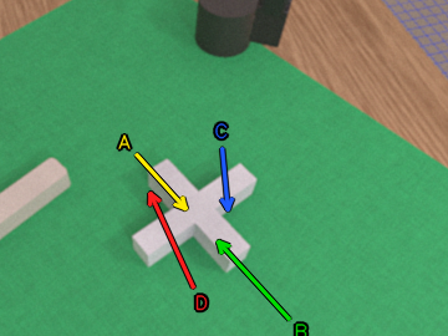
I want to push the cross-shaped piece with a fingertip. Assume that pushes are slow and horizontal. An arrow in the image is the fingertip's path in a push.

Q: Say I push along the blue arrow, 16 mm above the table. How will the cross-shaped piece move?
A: It slides, and turns clockwise by about 35° (seen from above).

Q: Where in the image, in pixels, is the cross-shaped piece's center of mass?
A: (195, 213)

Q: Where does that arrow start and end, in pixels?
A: From (222, 148) to (227, 209)
